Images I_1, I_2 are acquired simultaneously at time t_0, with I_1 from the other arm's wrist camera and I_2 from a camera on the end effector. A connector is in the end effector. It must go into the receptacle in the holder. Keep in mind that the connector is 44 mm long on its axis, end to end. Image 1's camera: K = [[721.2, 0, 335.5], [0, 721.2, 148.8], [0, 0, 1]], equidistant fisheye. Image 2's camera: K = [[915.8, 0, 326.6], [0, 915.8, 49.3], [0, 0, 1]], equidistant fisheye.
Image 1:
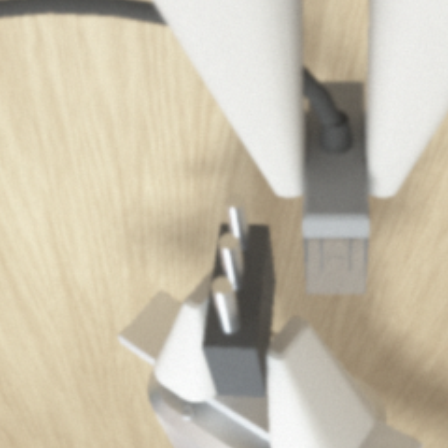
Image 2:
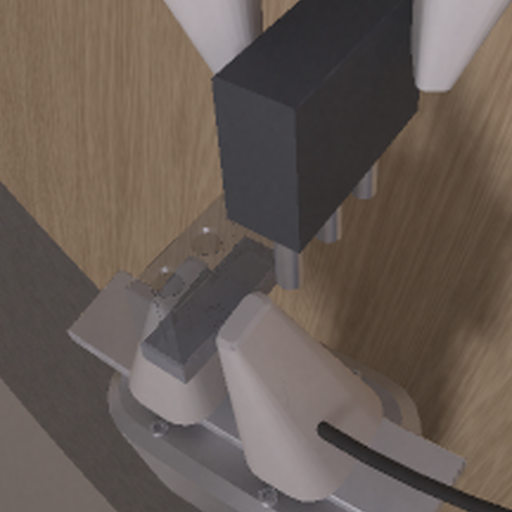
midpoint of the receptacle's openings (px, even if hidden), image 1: (336, 223)
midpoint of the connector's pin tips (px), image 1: (228, 241)
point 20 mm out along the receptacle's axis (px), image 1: (336, 277)
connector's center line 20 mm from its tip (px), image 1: (238, 289)
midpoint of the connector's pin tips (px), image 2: (328, 232)
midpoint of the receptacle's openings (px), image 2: (207, 241)
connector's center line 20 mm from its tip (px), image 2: (328, 148)
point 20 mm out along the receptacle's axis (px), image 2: (196, 166)
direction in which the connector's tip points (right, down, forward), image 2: [0.00, 0.80, 0.60]
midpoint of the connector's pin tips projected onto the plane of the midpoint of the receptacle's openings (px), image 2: (328, 280)
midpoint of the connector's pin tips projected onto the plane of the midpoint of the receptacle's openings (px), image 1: (221, 204)
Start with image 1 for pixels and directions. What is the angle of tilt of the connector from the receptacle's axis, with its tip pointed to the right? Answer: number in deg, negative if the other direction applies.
0
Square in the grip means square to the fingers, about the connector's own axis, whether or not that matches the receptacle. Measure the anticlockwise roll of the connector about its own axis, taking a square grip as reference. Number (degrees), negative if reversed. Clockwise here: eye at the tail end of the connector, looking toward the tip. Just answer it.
-31
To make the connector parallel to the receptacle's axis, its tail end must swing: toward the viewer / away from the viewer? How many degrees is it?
0°
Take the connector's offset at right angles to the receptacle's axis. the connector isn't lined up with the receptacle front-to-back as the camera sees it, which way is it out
back, away from the camera
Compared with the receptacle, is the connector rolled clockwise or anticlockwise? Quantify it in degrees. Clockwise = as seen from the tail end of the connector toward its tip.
2° anticlockwise
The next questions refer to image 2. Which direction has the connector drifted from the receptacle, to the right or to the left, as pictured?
It has drifted to the right.
